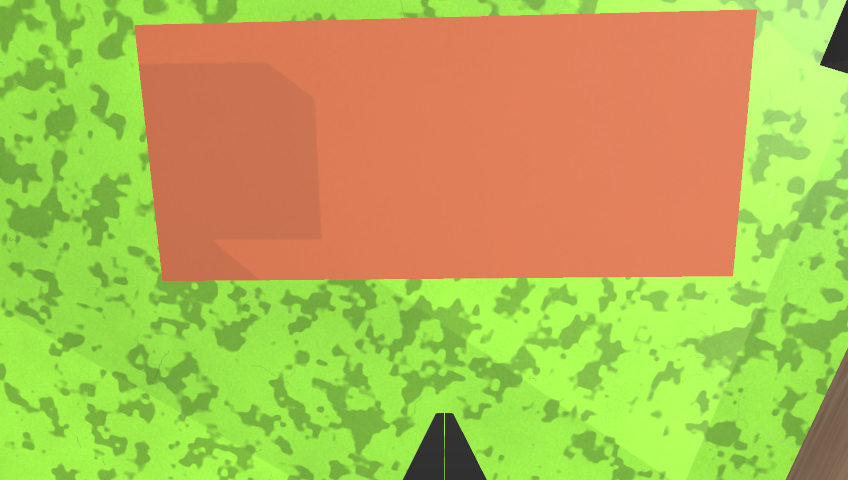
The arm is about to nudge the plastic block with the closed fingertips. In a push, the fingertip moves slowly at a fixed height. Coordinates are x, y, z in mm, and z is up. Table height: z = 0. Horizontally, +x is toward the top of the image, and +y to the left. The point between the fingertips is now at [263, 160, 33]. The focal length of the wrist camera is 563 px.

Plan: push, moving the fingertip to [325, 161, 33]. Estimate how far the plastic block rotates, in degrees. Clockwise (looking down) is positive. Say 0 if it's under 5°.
0

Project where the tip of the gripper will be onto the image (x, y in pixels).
[440, 180]

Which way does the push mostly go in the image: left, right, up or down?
up

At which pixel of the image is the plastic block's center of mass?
[441, 148]
